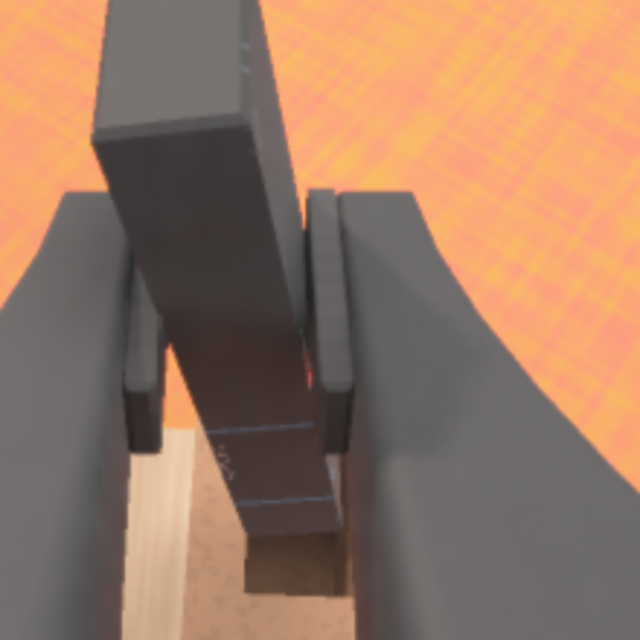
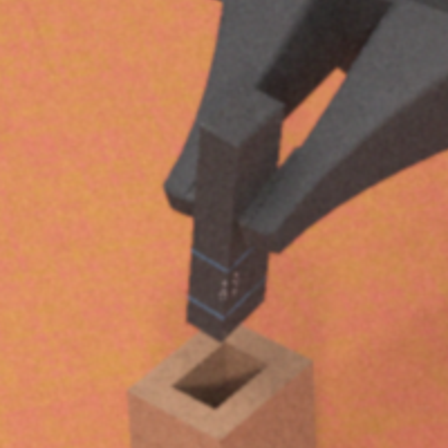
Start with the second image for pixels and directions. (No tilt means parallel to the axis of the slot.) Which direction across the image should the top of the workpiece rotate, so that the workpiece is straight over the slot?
Left

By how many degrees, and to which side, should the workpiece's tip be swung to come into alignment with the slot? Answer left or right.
5.1 degrees, right

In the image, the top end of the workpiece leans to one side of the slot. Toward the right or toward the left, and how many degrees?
Toward the right, 5.1°

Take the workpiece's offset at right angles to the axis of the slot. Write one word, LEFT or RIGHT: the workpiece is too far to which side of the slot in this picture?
RIGHT

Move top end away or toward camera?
away

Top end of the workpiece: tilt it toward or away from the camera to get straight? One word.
away

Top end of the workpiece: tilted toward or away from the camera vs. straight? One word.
toward

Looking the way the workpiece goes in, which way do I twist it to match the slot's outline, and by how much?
Clockwise, 2.7°

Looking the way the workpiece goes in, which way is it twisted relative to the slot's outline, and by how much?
Counterclockwise, 2.7°

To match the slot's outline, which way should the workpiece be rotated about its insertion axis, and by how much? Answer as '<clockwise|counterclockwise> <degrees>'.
clockwise 2.7
